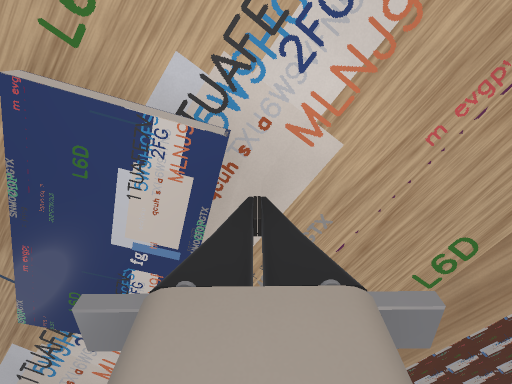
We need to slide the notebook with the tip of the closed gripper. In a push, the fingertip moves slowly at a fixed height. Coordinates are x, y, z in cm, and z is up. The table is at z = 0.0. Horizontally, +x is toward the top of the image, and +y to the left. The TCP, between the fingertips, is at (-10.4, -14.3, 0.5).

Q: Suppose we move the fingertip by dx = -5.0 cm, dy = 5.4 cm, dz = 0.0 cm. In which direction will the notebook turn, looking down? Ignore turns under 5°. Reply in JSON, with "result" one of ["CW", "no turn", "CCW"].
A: {"result": "CW"}
